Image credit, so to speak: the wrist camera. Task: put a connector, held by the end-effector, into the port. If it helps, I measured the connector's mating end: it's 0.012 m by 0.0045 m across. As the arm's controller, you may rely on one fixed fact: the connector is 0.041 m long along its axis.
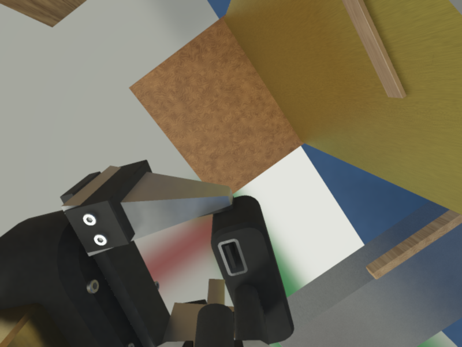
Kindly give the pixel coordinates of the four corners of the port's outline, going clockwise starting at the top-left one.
(220, 244), (235, 240), (245, 270), (231, 273)
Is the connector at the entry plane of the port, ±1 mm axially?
no
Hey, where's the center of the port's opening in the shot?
(233, 257)
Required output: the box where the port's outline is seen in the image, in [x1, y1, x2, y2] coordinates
[220, 240, 245, 273]
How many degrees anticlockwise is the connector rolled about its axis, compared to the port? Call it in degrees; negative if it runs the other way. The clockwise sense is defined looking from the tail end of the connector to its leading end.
-21
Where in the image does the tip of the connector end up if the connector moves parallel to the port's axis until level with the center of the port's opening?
(217, 255)
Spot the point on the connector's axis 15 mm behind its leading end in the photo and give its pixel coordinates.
(213, 342)
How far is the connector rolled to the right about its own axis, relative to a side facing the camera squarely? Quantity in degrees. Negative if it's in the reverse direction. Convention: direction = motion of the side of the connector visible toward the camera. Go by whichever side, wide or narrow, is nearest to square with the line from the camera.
2
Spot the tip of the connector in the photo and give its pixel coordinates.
(215, 295)
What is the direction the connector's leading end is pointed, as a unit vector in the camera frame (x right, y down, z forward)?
[-0.02, -0.36, 0.93]
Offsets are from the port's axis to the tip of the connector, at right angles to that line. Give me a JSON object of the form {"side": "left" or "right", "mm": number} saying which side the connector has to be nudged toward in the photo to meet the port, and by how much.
{"side": "right", "mm": 5.5}
